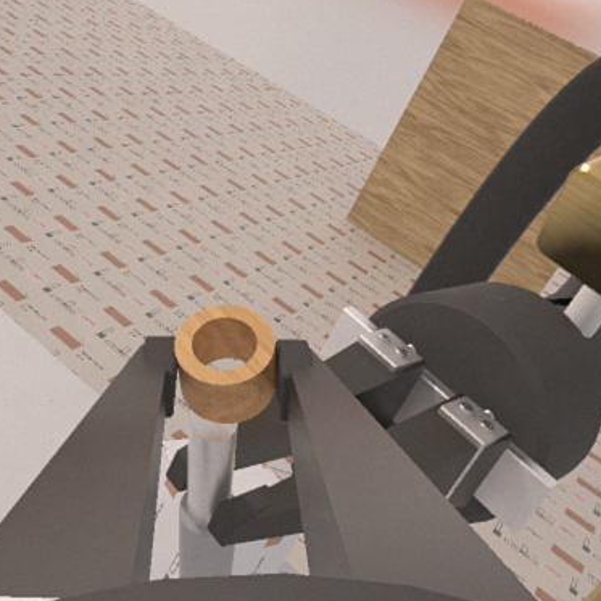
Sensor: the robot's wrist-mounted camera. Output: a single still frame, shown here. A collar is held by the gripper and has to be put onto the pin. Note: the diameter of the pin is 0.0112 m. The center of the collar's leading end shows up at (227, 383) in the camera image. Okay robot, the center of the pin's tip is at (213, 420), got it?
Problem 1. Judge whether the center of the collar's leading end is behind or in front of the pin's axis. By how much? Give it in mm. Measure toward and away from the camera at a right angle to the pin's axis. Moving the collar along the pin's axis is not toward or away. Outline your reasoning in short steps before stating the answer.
Leading end at (227, 383), pin at (213, 420)
Gap along the axis ≈ 16.6 mm
Pushed straight on, it lands at (224, 428)
Its miss has a component of 7.9 px toward the viewer
Scale that way ≈ 3.79 px/mm
Offset = 7.9 / 3.79 = 2.1 mm
Answer: In front, 2.1 mm
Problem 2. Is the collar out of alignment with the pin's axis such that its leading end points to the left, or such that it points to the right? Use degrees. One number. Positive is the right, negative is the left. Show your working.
Leading end at (227, 383)
10 mm back along its center line: (225, 354)
If it were straight, that would be at (229, 353)
The difference has a component of 4.4 px to the left
At about 4.99 px/mm, that's 4.4 / 4.99 = 0.9 mm
Its rear end leans asin(0.9 / 10) = 5° that way, so its leading end points to the right
Answer: 5
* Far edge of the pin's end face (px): (214, 399)
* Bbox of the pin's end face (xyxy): [188, 399, 238, 441]
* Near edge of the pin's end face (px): (211, 441)
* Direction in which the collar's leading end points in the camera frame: [0.07, 0.71, 0.70]
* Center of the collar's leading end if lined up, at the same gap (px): (215, 374)
